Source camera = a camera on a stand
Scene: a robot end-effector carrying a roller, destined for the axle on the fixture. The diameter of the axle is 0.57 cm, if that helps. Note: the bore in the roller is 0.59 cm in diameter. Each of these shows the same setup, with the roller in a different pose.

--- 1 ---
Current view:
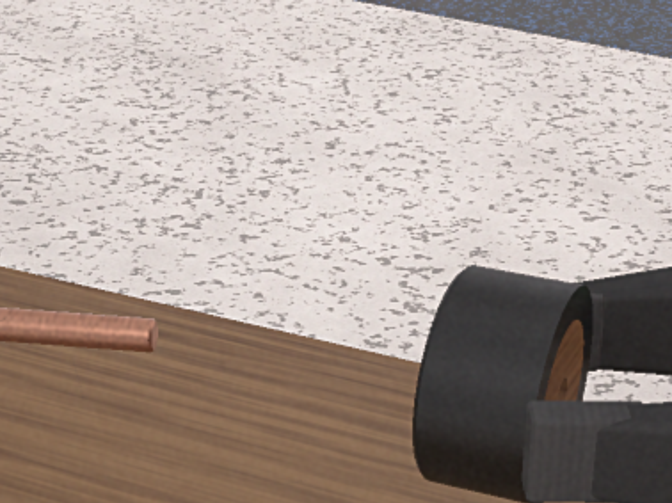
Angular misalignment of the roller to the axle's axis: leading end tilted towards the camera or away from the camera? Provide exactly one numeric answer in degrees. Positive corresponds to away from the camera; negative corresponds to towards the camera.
13
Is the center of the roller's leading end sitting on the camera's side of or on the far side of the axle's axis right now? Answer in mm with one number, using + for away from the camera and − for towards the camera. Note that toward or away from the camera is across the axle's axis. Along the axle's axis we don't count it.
-5
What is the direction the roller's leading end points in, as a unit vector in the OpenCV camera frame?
[-0.91, -0.21, 0.36]
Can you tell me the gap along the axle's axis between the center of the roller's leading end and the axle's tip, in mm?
49

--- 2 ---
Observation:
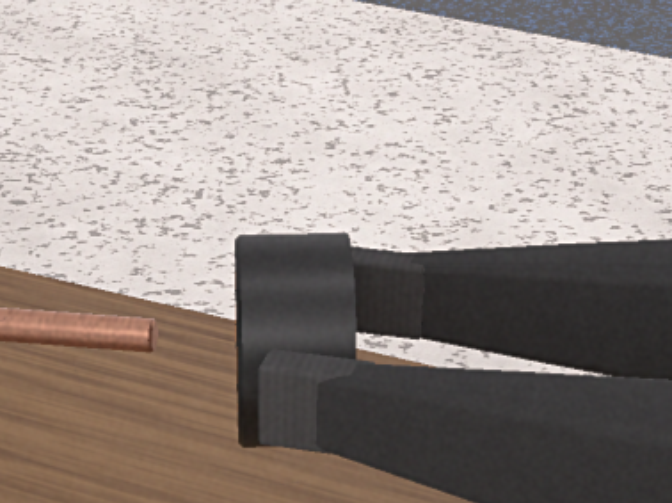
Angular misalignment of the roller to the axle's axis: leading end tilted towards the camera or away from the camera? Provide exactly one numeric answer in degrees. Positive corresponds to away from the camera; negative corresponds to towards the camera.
-10
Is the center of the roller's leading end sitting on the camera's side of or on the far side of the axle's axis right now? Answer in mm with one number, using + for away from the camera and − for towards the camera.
0
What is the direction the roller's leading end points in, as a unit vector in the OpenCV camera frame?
[-1.00, 0.02, -0.02]
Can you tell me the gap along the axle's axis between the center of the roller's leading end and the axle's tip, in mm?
14

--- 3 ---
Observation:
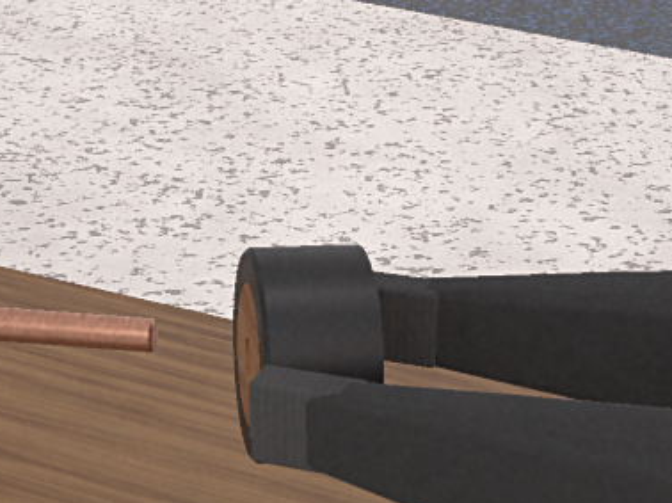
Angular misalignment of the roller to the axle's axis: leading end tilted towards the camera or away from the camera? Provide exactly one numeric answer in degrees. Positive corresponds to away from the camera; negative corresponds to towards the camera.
-18
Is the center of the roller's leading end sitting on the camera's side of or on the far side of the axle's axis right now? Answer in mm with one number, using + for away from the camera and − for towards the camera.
-5
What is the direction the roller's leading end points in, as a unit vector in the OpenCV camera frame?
[-0.99, 0.05, -0.15]
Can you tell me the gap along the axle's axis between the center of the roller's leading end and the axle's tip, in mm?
16
